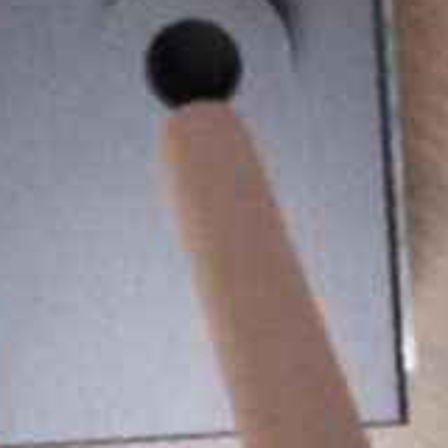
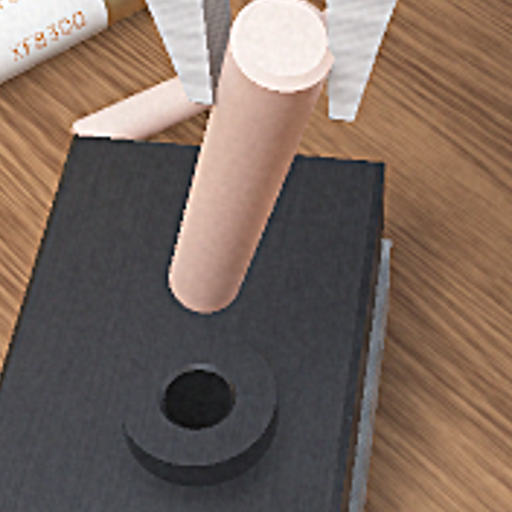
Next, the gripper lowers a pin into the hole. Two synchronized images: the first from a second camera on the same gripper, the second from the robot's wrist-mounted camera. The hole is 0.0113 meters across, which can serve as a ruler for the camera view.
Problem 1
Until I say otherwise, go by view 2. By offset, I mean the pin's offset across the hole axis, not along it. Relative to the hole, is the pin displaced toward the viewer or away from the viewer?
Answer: Toward the viewer
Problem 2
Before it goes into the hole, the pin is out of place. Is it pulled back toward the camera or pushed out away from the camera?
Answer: Pulled back
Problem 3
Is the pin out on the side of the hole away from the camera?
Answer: No
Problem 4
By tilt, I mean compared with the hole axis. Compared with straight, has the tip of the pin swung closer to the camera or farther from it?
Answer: farther
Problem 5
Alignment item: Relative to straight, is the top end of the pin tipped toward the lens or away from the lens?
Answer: The top end is tipped 20.0° toward the lens.
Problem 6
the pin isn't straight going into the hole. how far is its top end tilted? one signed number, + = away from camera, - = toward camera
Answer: -20.0°
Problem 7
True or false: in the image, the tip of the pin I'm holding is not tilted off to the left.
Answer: False
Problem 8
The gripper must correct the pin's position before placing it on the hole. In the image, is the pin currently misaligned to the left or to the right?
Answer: To the right
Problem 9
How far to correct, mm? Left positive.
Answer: 3 mm
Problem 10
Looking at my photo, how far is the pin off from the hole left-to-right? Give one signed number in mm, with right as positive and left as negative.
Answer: +3 mm
